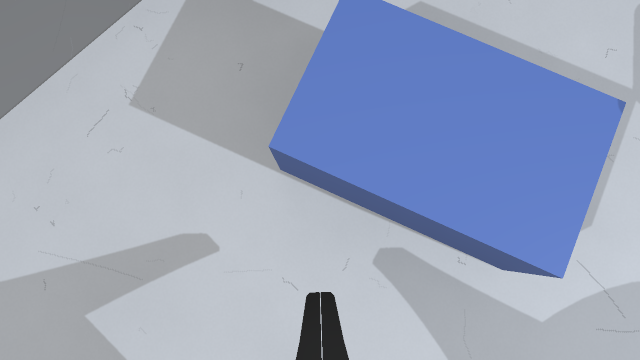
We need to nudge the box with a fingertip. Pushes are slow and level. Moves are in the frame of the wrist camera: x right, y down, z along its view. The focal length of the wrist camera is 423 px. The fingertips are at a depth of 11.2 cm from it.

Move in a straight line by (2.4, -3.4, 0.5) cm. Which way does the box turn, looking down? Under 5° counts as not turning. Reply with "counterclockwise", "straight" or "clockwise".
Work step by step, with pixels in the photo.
The push goes from (320, 296) to (408, 170).
In the photo, it goes mostly up.
The center of mass is at (431, 140). Projected to the push's height, it's at (439, 132).
The push's line passes through the center of mass.
Pushing up, through the center of mass, slides it with almost no turn.
Answer: straight
